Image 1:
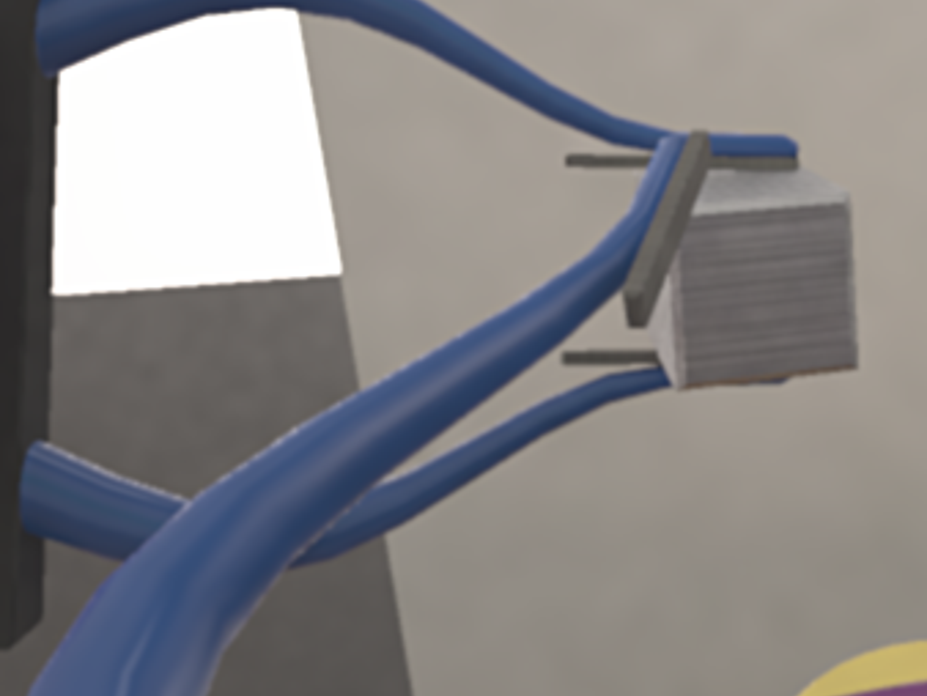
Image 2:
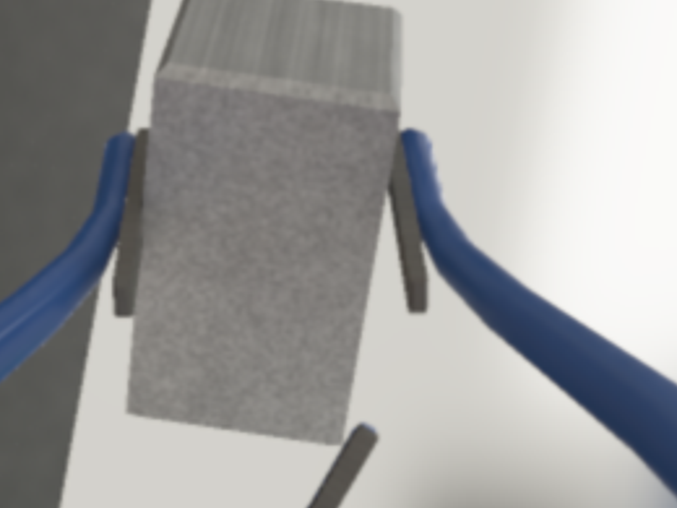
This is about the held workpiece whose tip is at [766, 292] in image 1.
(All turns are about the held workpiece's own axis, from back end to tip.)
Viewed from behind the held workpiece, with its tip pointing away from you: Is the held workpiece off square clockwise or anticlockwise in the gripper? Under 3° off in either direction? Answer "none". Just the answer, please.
clockwise

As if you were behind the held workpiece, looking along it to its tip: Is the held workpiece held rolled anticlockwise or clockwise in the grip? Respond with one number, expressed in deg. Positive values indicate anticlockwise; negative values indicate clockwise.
-5.4

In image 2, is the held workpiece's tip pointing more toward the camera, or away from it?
away

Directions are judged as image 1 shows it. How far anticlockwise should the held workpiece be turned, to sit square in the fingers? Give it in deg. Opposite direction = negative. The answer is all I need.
-5.4

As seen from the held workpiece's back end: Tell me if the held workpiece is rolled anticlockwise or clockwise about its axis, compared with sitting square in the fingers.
clockwise
